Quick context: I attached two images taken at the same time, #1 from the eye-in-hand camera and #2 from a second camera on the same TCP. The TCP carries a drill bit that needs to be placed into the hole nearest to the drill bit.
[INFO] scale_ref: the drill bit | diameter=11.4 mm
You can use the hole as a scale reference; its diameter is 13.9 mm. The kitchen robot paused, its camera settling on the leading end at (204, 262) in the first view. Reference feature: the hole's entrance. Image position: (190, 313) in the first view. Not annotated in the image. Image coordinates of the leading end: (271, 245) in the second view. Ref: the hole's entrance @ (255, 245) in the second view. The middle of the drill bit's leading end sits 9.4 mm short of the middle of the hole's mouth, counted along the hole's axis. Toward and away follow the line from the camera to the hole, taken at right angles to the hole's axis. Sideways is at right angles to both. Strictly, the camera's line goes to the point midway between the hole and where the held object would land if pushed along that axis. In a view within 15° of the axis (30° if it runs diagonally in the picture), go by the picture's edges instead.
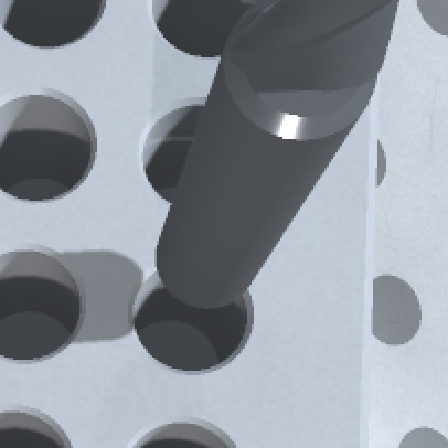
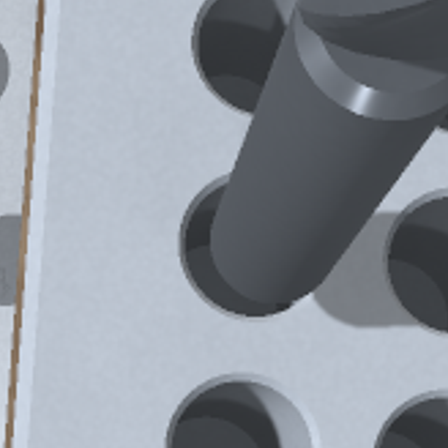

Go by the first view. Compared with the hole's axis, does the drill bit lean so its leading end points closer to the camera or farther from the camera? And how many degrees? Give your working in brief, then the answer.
If it were straight, the drill bit would be seen about 23° from end-on
It's seen about 22° from end-on
Its rear end leans 23 - 22 = 1° closer to the camera, so its leading end points farther from the camera
So: Farther, 1°

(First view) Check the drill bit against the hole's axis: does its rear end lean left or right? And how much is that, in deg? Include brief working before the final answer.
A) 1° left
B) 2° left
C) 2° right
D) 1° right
Leading end at (204, 262)
30 mm back along its center line: (266, 135)
If it were straight, that would be at (254, 126)
The difference has a component of 14.2 px right
At about 11.97 px/mm, that's 14.2 / 11.97 = 1.2 mm
Its rear end leans asin(1.2 / 30) = 2° that way, so its leading end points left
So: C

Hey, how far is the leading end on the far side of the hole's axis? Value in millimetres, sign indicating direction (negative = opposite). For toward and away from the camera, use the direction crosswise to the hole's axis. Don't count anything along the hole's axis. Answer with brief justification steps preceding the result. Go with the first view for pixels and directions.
The first view: leading end at (204, 262), hole at (190, 313)
The second view: leading end at (271, 245), hole at (255, 245)
Let g be the gap along the axis, d the offset away from the first view's camera, and s the offset to the right in the first view
s ≈ -0.6 mm
In the first view it looks 5.8 mm out along the axis: 0.34 g + 0.94 d + 0.01 s = 5.8
In the second view it looks 0.7 mm out along the axis: 0.33 g - 0.92 d - 0.21 s = 0.7
Solving: g = 9.4 mm, d = 2.8 mm
So: +2.8
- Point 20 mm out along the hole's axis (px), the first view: (215, 248)
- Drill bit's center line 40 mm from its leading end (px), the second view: (386, 34)
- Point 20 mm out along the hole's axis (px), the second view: (302, 175)
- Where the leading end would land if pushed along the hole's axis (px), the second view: (251, 273)
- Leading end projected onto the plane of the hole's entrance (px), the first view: (193, 291)
